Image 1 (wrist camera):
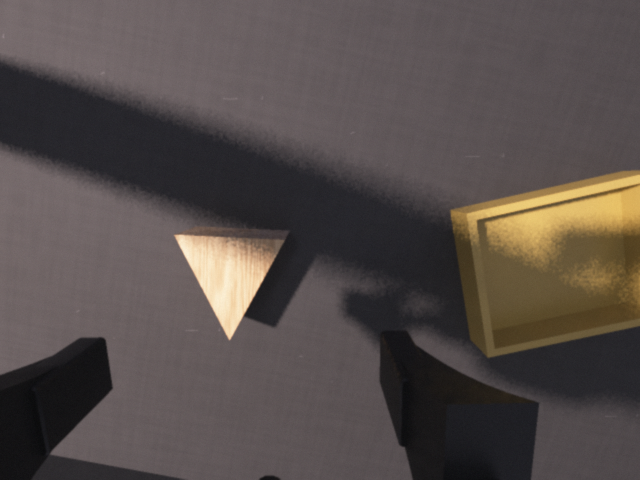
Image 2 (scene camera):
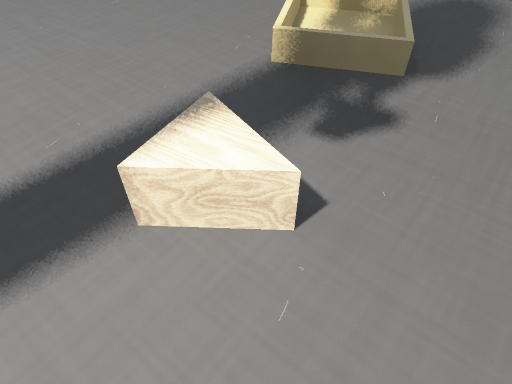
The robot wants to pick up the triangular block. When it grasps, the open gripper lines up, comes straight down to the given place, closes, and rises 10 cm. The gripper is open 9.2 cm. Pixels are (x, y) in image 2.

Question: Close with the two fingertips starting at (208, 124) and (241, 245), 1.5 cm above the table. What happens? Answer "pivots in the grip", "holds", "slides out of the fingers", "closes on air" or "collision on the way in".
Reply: holds
